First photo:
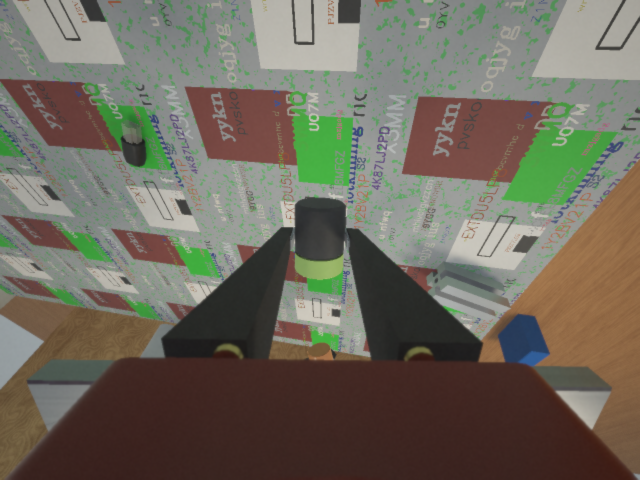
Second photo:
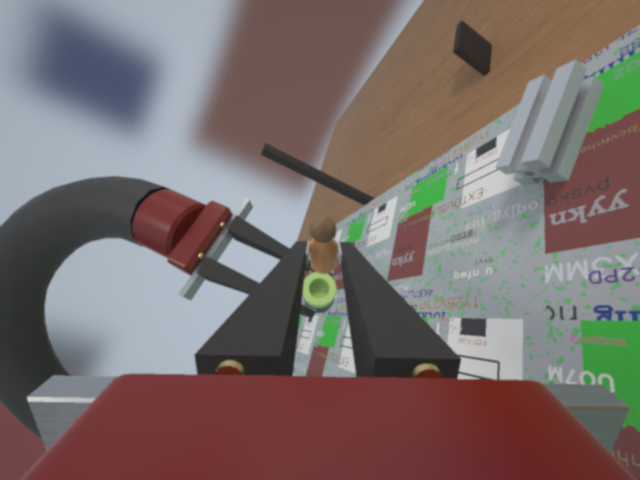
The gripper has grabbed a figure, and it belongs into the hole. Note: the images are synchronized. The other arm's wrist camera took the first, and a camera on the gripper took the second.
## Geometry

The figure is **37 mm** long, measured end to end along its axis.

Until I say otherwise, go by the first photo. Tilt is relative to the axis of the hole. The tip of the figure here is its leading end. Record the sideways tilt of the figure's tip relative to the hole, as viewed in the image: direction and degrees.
Left, 14.1°

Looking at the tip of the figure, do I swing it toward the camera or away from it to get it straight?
Toward

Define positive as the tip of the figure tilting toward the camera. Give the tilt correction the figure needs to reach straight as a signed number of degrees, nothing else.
8.8

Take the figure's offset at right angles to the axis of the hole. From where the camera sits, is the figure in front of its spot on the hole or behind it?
behind

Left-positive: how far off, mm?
-1.1 mm

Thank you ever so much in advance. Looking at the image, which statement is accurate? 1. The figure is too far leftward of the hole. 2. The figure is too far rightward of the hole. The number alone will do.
2
